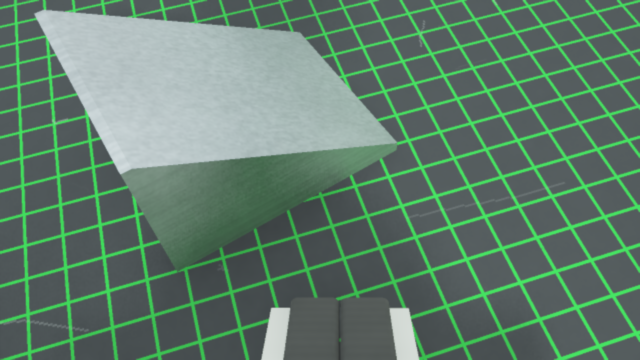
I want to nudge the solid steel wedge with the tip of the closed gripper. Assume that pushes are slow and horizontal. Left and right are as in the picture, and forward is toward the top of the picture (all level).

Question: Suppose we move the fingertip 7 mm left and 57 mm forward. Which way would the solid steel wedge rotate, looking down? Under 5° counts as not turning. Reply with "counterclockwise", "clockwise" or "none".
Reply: counterclockwise
